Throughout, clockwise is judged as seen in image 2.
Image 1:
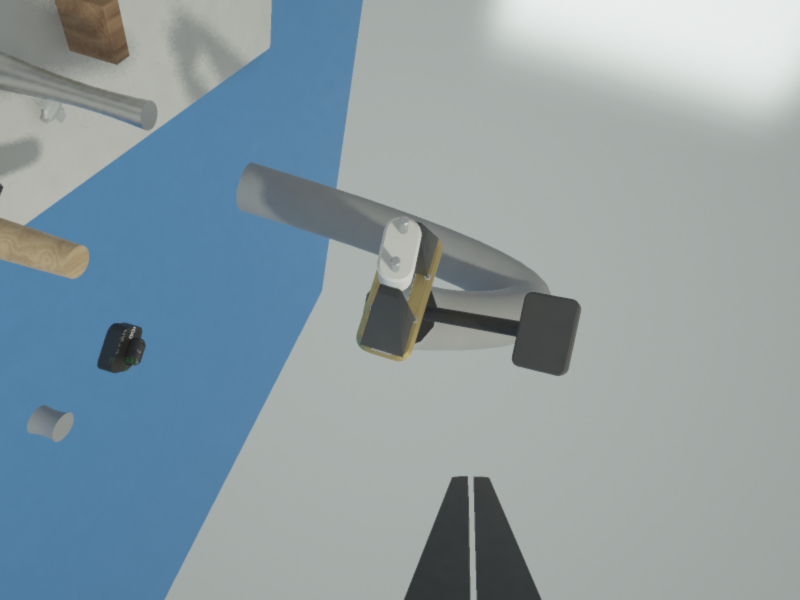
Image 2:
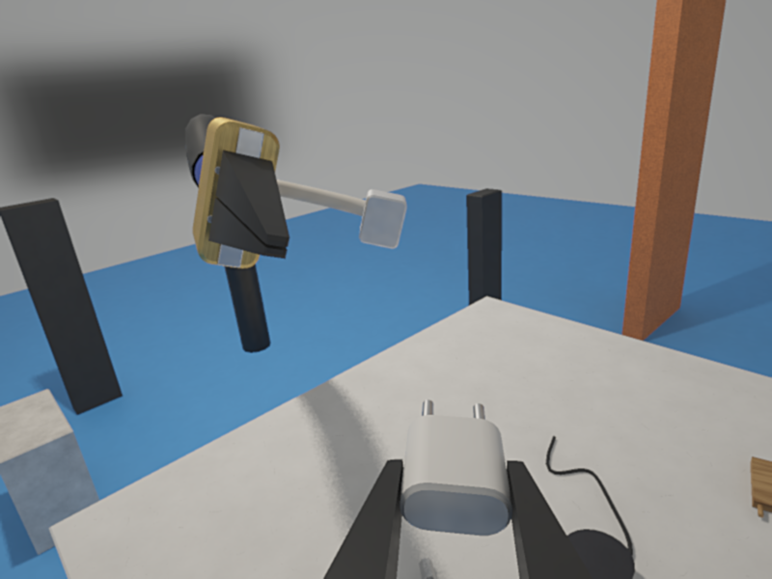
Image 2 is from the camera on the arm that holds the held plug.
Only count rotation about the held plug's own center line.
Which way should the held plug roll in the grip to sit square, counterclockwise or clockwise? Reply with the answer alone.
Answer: counterclockwise
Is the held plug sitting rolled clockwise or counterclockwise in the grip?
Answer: clockwise
